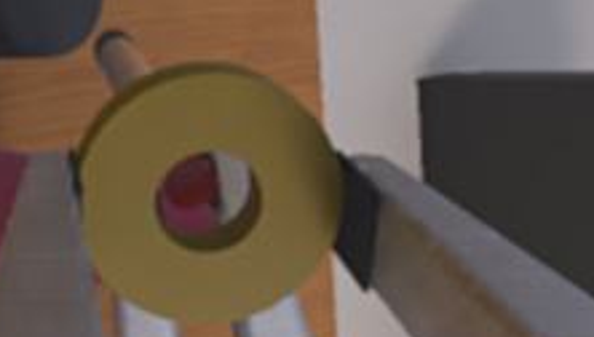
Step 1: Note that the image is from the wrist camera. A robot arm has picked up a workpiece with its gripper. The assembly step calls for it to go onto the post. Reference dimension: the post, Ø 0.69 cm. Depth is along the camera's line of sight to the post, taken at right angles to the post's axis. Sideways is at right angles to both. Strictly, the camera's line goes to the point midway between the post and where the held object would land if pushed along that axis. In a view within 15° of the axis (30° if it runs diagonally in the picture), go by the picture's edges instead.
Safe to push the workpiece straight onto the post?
Yes. It's lined up and straight, so slide it straight on.

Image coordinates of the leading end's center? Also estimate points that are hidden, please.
[197, 183]

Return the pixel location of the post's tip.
[189, 185]

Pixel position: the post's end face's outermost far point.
[201, 206]

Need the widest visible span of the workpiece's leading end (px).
256 px

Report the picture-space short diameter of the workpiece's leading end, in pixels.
236 px

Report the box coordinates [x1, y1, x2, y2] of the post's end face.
[163, 161, 215, 209]

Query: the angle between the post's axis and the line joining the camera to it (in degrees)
19.5 degrees

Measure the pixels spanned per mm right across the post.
7.6

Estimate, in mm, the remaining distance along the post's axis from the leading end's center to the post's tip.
6.0 mm

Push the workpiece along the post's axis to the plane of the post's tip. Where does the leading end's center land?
[189, 170]
